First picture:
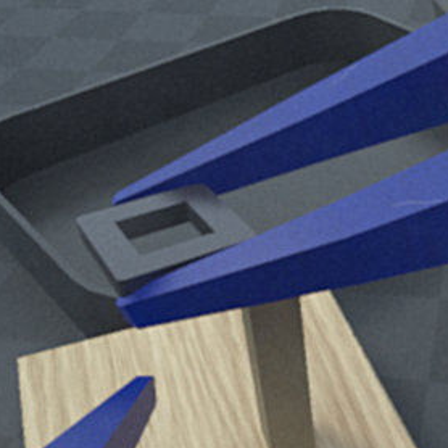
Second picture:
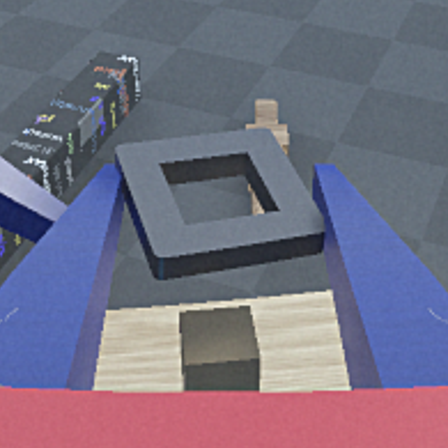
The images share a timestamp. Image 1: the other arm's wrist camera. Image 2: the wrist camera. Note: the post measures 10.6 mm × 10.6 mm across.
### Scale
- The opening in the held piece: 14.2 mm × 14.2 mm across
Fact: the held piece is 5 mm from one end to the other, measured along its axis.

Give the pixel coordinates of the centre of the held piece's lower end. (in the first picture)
(168, 248)

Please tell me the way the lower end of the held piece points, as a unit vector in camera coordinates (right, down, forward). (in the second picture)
[-0.08, 0.83, 0.56]

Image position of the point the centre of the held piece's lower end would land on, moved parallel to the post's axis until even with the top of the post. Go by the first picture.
(176, 285)

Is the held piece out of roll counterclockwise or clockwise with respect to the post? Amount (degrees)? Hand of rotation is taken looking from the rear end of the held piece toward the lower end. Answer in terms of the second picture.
counterclockwise, 11°

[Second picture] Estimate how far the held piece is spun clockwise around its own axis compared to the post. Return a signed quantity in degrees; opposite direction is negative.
-11

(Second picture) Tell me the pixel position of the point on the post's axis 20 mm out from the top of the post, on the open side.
(217, 228)

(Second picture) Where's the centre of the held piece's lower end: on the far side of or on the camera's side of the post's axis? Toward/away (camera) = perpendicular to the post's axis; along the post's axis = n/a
far side

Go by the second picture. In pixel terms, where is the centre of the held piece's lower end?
(215, 210)

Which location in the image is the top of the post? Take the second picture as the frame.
(218, 334)

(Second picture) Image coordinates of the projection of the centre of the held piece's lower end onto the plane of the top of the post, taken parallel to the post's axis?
(215, 253)

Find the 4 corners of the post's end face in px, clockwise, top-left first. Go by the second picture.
(178, 311), (250, 305), (260, 357), (185, 365)

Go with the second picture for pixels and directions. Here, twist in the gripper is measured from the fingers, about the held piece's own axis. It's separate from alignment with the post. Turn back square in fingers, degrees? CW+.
+18°

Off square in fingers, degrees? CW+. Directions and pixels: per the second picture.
-18°

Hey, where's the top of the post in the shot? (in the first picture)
(264, 268)

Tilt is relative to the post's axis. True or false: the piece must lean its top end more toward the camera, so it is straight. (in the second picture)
False

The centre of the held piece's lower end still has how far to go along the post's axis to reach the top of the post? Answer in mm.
8.8 mm

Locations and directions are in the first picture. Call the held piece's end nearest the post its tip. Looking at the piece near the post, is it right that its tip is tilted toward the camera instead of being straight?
Yes

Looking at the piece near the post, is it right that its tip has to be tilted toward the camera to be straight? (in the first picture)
No
